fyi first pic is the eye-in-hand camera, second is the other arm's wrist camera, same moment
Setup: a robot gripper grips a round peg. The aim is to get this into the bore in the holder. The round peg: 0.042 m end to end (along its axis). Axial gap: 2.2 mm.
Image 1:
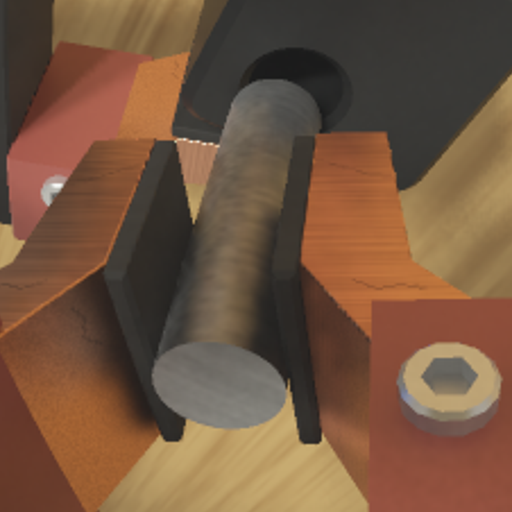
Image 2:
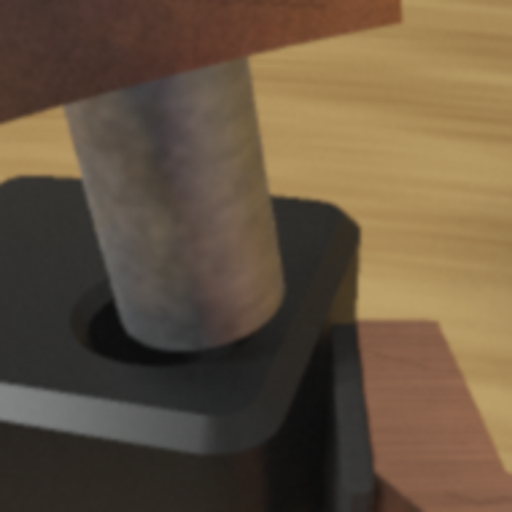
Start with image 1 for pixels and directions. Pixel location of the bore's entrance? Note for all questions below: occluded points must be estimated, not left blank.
(295, 94)
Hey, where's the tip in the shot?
(275, 119)
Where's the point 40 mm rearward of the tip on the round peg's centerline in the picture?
(222, 366)
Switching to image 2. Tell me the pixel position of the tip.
(201, 297)
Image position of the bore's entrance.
(168, 310)
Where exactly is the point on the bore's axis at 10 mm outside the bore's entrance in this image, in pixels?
(158, 182)
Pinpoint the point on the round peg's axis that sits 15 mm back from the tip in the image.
(158, 99)
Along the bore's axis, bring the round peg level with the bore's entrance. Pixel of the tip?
(203, 324)
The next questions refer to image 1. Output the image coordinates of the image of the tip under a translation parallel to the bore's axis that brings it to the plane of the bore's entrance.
(276, 108)
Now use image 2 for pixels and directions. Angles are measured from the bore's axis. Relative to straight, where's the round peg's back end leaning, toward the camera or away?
It's leaning toward the camera.
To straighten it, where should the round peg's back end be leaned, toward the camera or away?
It should be leaned away from the camera.
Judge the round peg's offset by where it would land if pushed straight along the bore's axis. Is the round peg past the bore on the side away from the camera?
No
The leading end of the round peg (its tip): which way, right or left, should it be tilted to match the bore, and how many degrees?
Left, 8°
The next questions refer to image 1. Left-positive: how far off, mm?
2.3 mm
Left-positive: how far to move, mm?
-2.3 mm
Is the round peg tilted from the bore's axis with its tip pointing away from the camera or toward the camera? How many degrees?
away, 8 degrees
